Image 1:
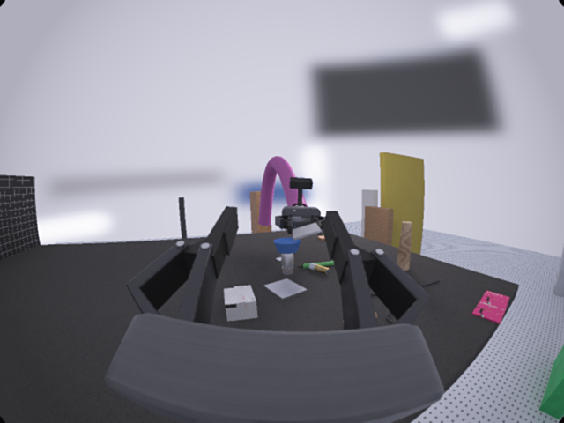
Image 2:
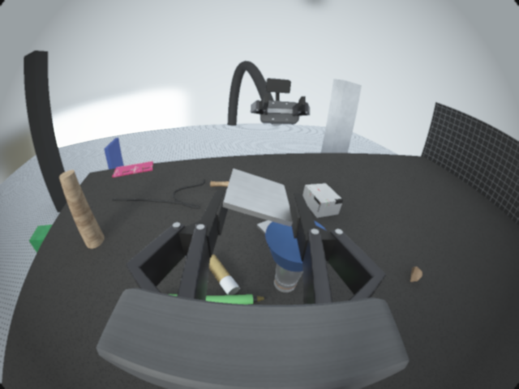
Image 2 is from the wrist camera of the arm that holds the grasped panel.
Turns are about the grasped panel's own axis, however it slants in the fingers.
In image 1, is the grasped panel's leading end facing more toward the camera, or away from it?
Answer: toward

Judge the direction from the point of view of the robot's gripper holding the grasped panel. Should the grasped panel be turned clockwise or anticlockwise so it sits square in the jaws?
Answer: anticlockwise

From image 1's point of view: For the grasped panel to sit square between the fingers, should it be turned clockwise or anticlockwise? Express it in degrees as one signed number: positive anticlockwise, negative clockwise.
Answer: -18
